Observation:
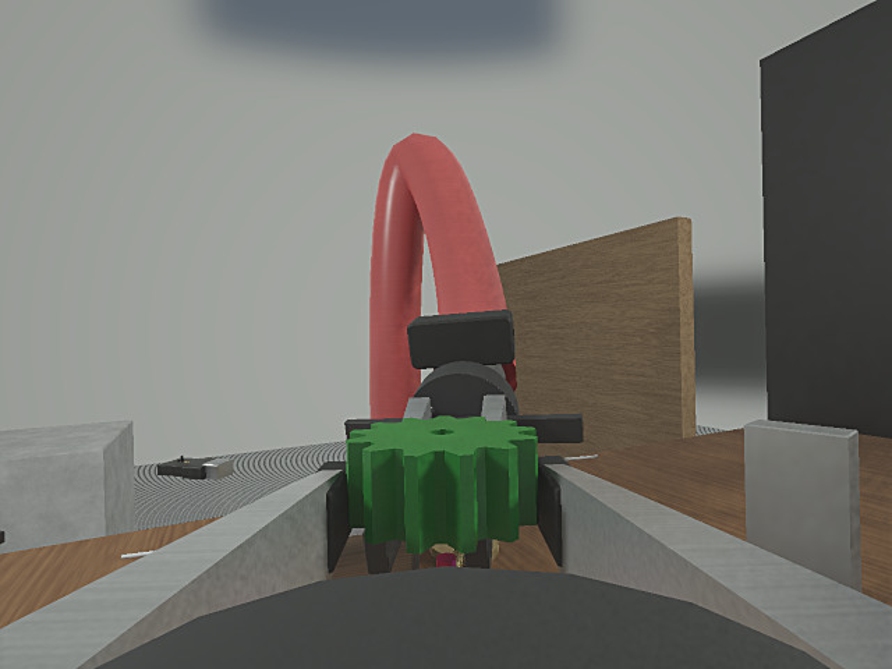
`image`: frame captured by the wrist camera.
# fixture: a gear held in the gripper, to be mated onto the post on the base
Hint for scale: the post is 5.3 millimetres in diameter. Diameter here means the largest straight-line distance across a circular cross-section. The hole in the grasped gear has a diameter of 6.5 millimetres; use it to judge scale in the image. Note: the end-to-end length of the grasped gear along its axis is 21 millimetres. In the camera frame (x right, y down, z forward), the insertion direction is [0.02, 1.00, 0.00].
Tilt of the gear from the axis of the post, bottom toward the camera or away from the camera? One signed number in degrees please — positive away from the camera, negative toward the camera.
0.0
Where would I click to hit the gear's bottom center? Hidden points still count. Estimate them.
(443, 511)
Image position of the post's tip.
(446, 557)
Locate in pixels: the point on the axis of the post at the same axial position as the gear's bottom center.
(445, 512)
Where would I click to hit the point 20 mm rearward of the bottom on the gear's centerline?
(442, 434)
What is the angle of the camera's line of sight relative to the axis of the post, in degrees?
64.8 deg
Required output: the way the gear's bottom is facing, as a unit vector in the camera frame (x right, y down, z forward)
[0.02, 1.00, 0.00]
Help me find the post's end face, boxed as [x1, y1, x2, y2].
[436, 552, 456, 562]
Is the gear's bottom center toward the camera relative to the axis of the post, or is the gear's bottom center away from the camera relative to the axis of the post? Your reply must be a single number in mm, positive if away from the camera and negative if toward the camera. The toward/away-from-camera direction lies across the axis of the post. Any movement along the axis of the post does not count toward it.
1.2
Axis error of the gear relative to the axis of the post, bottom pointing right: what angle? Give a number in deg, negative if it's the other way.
0.0
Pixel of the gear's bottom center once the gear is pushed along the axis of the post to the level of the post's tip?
(444, 555)
